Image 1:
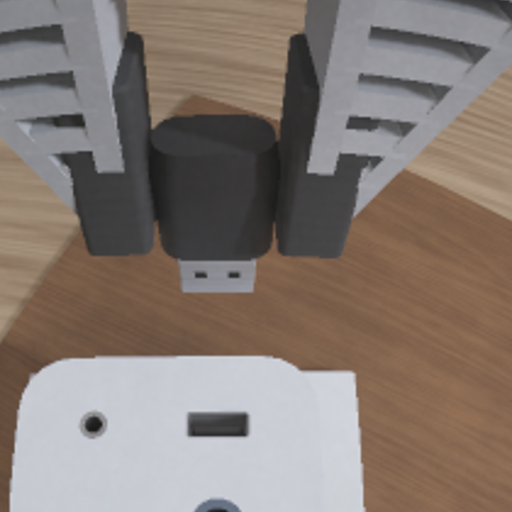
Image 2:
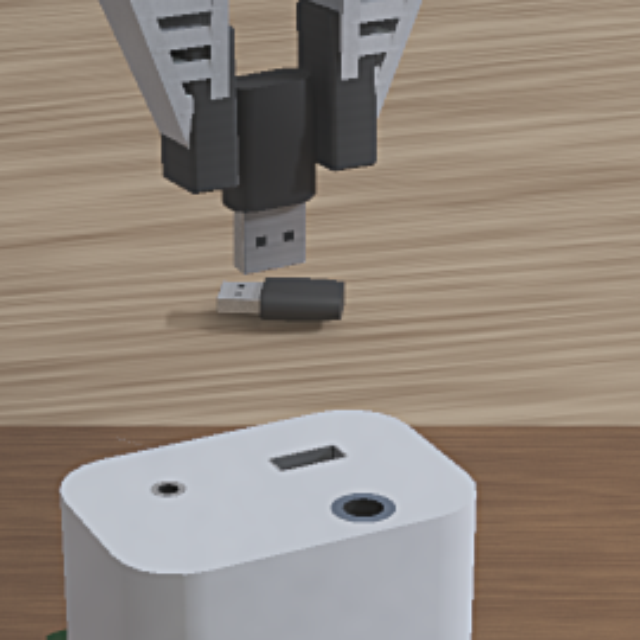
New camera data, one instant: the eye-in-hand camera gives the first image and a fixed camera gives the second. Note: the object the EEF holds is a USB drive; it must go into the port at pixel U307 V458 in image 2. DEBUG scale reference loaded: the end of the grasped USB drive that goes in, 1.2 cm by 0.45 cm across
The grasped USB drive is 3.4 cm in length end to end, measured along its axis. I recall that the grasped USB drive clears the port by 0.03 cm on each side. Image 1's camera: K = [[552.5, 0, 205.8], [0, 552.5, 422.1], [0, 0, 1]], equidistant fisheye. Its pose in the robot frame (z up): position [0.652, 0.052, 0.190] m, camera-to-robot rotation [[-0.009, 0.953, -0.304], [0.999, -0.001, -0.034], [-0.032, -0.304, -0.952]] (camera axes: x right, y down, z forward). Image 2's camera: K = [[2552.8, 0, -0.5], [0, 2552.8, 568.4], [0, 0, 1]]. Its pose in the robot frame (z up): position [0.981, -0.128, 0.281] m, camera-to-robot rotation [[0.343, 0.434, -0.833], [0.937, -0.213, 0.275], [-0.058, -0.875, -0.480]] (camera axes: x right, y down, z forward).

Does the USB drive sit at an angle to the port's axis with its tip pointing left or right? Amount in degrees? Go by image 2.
0°
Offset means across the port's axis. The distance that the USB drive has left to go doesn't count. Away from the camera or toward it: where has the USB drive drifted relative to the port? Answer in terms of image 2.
Away from it
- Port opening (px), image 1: (217, 424)
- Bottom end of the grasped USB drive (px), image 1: (217, 281)
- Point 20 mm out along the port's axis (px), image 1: (216, 390)
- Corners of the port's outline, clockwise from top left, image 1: (188, 413), (247, 413), (247, 436), (187, 436)
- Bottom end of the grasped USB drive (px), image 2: (269, 265)
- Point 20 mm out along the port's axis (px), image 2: (307, 353)
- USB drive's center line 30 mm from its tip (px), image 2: (268, 100)
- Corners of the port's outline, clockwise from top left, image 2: (269, 459), (333, 445), (346, 456), (281, 471)
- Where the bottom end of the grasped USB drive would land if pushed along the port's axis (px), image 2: (270, 423)
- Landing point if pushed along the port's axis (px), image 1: (219, 356)
